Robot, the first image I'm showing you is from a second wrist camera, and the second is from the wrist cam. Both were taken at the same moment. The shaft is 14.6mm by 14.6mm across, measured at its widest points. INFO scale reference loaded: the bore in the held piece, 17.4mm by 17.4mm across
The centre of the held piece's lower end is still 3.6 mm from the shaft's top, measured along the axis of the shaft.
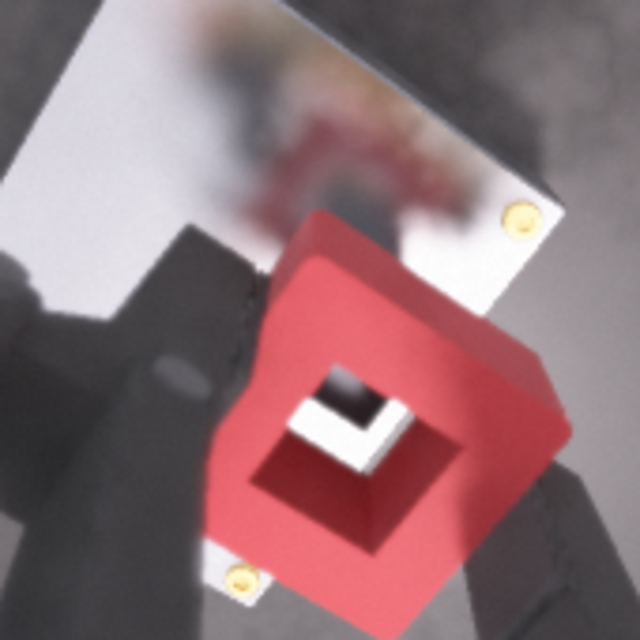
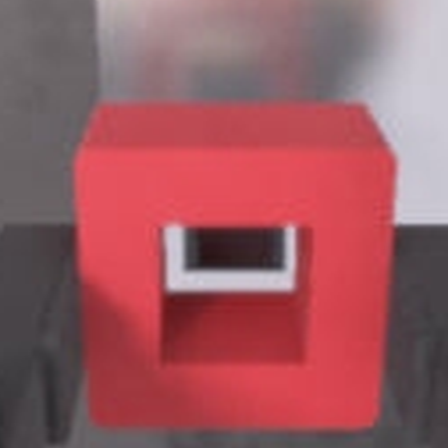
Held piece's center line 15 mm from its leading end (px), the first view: (354, 441)
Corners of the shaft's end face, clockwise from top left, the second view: (196, 191), (274, 191), (272, 264), (196, 264)
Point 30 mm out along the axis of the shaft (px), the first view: (356, 478)
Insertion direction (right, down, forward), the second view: [0.00, -0.42, 0.91]
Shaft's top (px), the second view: (235, 228)
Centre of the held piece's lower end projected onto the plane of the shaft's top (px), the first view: (352, 380)
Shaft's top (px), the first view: (352, 371)
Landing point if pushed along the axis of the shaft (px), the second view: (230, 221)
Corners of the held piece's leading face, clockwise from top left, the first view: (316, 202), (546, 358), (383, 553), (164, 422)
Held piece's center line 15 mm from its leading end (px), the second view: (233, 276)
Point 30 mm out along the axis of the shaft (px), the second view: (241, 325)
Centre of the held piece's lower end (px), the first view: (352, 391)
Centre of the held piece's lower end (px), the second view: (230, 231)
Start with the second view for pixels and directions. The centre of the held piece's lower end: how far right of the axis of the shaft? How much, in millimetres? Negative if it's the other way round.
-0.6
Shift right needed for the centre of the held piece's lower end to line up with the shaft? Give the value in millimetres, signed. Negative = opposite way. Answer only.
0.6
